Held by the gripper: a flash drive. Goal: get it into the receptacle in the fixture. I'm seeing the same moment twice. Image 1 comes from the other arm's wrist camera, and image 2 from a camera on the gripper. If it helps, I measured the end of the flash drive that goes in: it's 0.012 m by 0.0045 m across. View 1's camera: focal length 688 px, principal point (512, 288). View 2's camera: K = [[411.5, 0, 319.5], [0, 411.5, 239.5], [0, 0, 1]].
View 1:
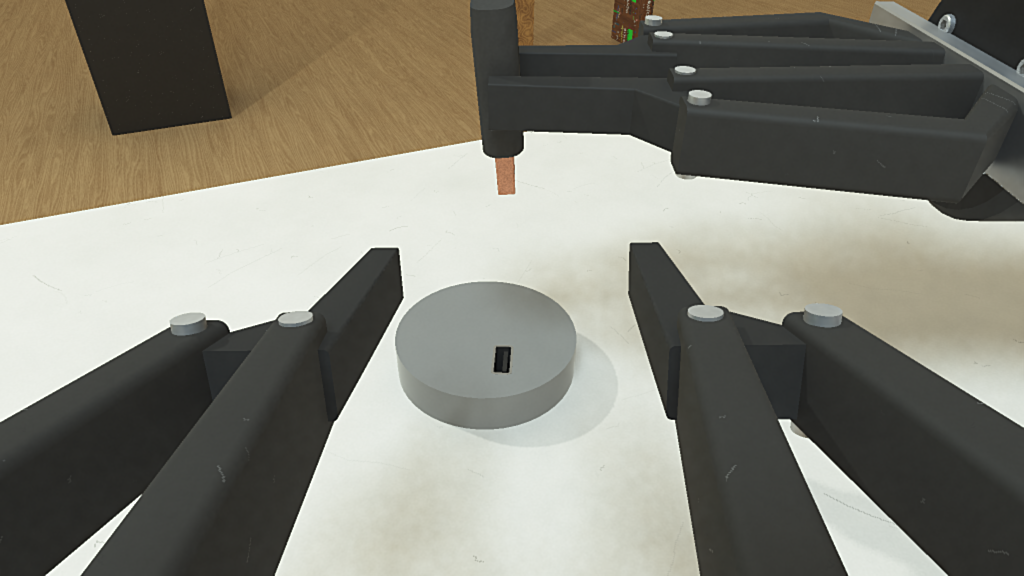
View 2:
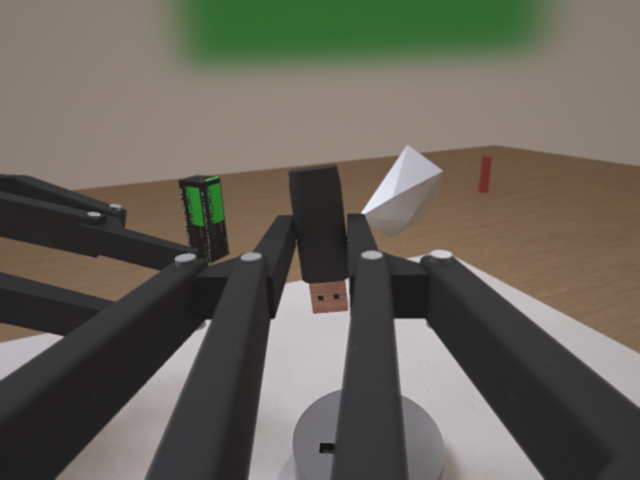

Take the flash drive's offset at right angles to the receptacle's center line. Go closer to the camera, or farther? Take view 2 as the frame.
Farther.
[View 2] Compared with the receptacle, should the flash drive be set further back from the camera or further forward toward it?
Further back
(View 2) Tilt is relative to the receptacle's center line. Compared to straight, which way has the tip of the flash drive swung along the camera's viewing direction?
Toward the camera
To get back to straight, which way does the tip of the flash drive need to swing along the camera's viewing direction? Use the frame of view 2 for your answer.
Away from the camera
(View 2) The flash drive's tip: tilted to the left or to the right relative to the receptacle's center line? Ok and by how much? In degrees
5.1° right
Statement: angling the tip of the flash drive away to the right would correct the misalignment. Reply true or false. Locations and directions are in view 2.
false
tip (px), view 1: (506, 182)
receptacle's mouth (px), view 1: (502, 359)
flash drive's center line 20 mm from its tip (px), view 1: (501, 114)
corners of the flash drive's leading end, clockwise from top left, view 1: (498, 171), (515, 170), (515, 194), (498, 195)
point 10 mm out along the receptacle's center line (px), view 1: (502, 335)
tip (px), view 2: (330, 309)
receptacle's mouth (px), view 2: (335, 448)
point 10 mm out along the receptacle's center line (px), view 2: (334, 429)
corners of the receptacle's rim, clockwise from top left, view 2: (320, 442), (351, 444), (350, 454), (318, 453)
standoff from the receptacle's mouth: 63 mm
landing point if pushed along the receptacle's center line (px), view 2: (335, 450)
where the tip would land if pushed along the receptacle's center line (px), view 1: (505, 359)
